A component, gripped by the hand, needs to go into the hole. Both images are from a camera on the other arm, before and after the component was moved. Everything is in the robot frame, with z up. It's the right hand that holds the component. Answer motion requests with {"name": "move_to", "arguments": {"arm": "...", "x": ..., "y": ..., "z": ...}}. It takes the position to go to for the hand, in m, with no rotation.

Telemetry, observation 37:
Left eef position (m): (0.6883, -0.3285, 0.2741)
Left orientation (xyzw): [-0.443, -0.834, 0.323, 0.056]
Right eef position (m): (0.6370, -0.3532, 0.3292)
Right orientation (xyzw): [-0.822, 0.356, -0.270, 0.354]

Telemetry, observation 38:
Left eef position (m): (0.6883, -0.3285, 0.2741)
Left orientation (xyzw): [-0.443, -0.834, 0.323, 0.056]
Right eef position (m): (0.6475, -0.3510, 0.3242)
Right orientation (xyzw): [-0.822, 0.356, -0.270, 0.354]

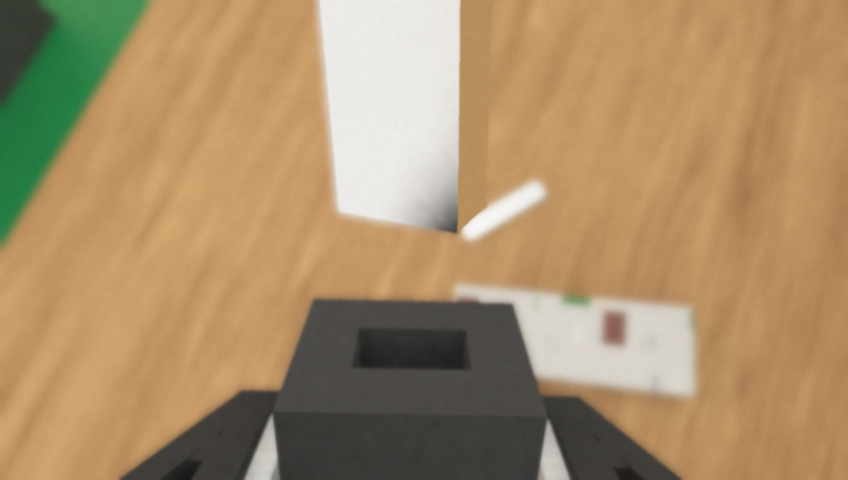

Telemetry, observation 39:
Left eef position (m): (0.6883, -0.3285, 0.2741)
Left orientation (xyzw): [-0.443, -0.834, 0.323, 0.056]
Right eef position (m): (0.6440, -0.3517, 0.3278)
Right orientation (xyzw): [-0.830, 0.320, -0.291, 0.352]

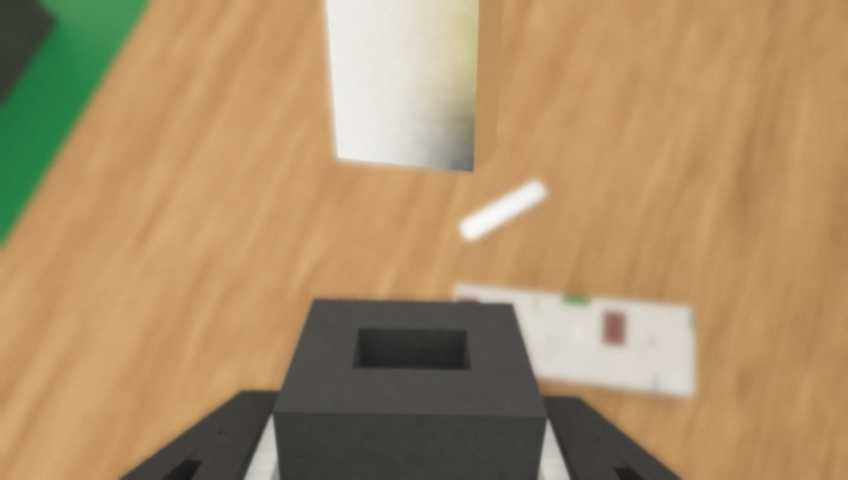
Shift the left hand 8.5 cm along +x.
{"name": "move_to", "arguments": {"arm": "left", "x": 0.7733, "y": -0.3285, "z": 0.2741}}
